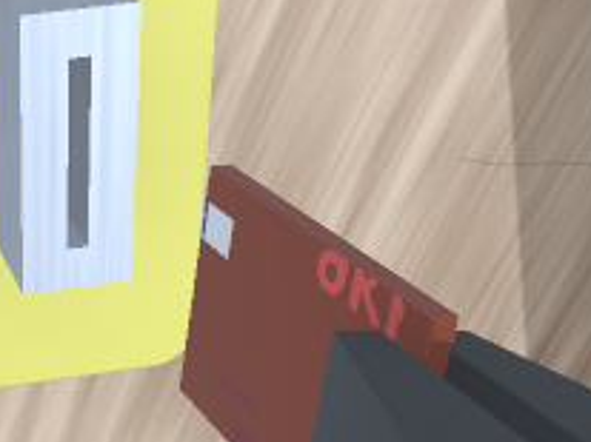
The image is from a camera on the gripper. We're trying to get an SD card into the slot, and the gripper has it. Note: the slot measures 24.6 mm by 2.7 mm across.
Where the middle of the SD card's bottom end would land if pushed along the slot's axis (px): (107, 164)
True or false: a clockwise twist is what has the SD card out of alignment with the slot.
True
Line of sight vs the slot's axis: 29.0 degrees
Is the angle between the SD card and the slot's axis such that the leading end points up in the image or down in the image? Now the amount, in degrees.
Down, 3.2 degrees
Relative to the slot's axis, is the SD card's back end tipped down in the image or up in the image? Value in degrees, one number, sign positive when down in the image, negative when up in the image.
-3.2
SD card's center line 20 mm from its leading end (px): (319, 382)
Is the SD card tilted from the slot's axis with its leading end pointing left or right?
Left
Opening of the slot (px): (78, 156)
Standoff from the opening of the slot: 29.1 mm
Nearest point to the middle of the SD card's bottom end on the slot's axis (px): (168, 272)
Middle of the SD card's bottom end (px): (203, 280)
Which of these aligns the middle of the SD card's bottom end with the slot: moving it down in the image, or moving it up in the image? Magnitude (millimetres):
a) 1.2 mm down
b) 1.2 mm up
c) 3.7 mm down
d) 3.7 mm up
b
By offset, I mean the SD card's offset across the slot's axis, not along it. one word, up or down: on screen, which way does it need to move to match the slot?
up
